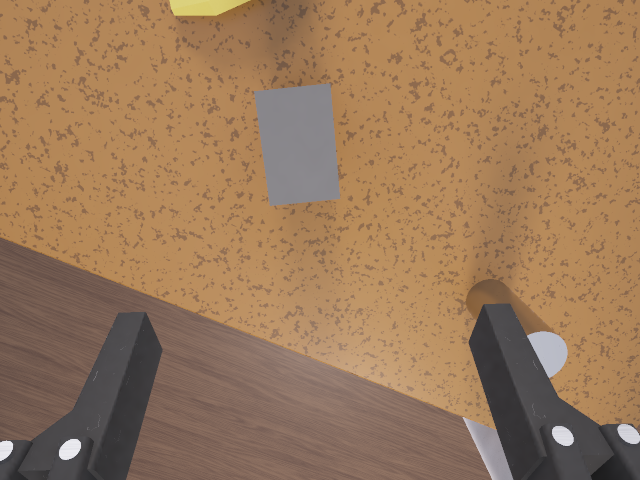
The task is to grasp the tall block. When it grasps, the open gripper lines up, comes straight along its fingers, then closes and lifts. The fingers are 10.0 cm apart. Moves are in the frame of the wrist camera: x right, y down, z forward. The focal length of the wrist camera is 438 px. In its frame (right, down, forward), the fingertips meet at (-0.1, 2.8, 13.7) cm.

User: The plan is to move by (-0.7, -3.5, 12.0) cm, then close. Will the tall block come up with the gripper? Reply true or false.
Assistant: false
